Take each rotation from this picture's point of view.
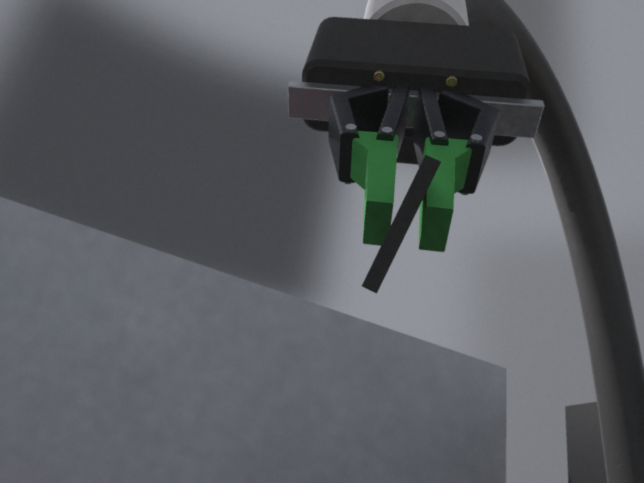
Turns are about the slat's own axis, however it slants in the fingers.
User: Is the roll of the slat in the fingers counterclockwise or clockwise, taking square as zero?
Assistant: Clockwise
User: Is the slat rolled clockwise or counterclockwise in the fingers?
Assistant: Clockwise
